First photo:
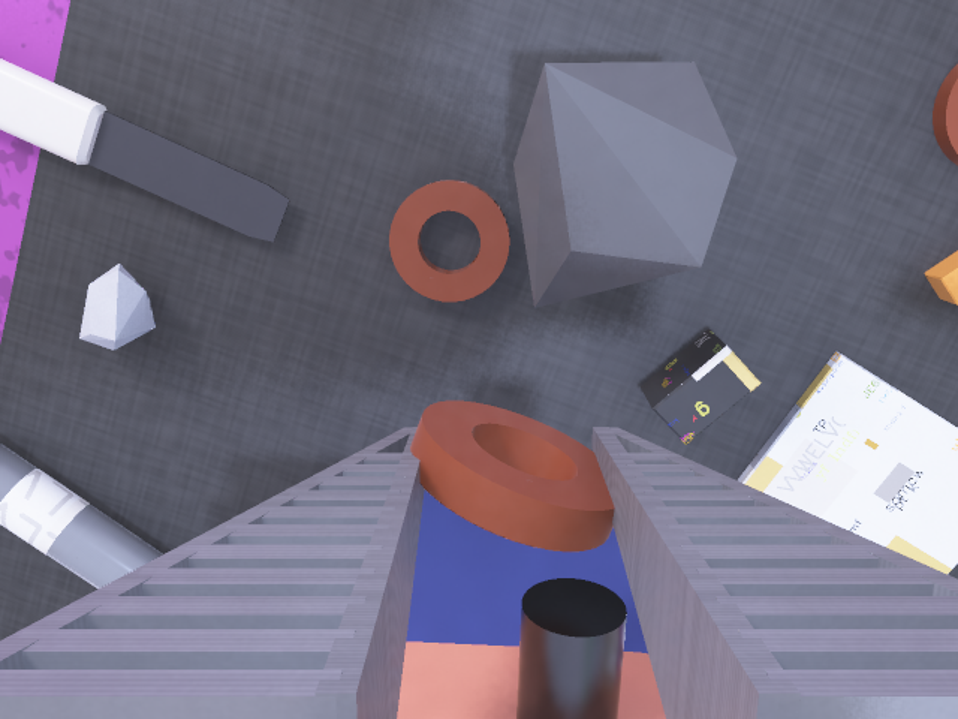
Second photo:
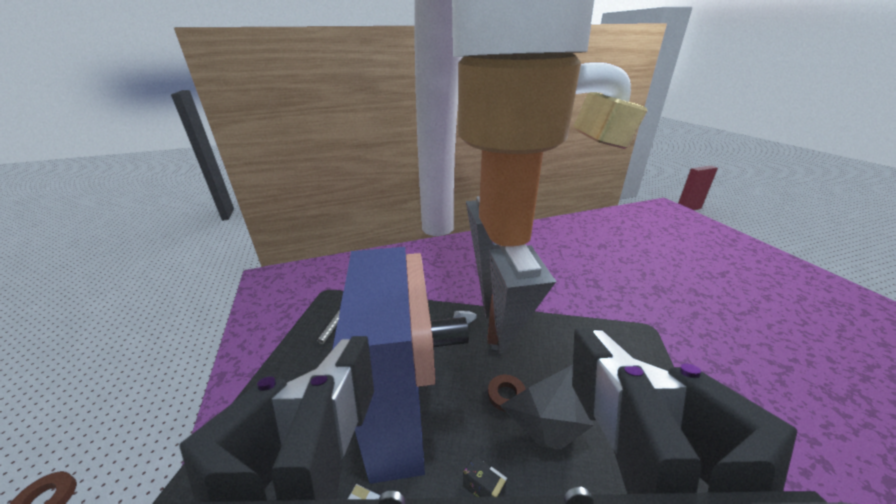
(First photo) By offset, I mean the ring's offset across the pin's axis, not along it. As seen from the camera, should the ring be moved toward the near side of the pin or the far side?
near
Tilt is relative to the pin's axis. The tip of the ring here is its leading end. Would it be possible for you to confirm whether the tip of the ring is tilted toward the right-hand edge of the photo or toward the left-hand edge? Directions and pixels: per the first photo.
It is tilted toward the left-hand edge.
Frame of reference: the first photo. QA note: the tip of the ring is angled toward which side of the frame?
Left
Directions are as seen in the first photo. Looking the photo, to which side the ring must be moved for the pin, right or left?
Right
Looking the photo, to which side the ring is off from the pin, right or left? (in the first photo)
Left
